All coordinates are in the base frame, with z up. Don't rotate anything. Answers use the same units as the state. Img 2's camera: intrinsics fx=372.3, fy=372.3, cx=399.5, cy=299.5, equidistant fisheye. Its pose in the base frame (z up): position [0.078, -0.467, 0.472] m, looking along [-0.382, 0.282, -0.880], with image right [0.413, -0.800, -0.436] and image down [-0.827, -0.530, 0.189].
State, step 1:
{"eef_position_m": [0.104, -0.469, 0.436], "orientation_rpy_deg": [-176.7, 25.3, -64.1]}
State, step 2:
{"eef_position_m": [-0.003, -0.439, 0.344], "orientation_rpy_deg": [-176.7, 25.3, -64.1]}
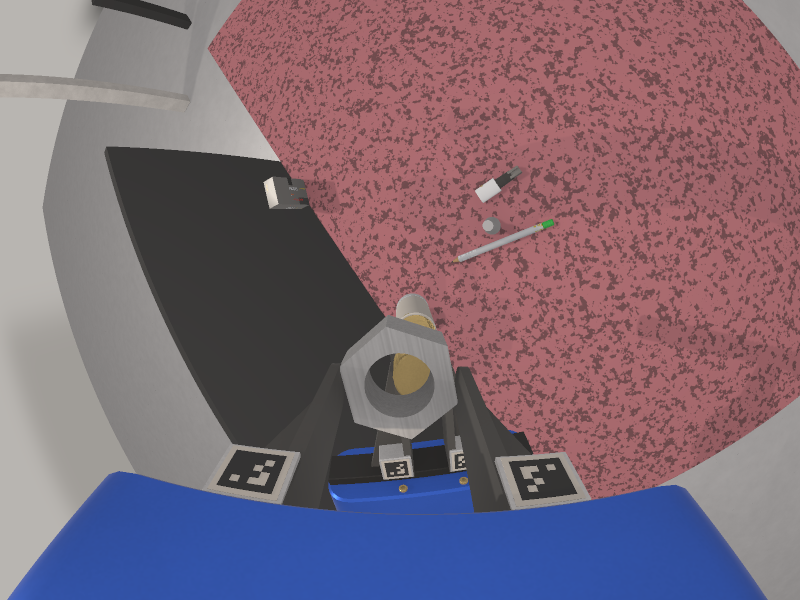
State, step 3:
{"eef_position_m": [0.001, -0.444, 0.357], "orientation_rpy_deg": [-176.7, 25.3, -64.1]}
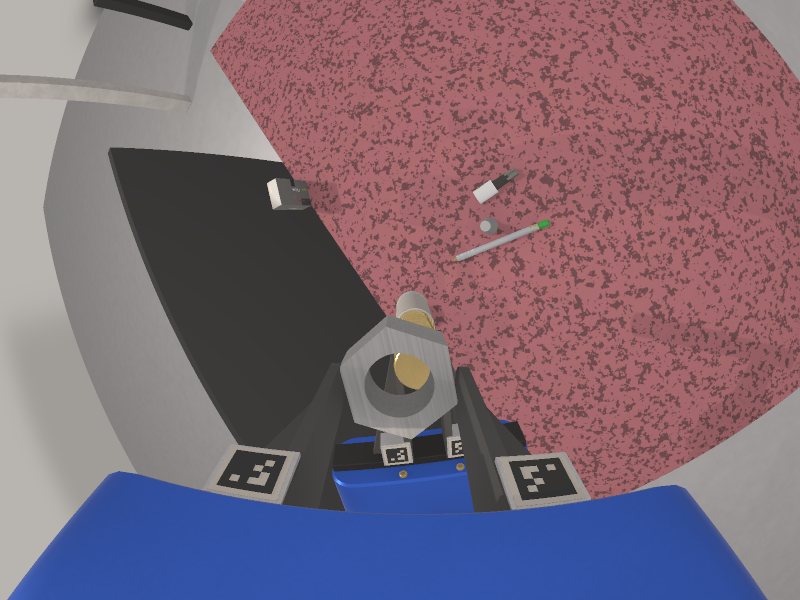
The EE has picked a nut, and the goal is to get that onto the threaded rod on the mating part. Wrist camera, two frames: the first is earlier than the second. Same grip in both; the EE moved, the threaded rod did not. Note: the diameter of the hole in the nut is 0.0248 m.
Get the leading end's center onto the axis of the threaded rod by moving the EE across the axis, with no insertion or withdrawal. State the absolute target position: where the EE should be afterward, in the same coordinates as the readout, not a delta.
[0.000, -0.453, 0.353]

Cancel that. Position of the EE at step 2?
[-0.003, -0.439, 0.344]
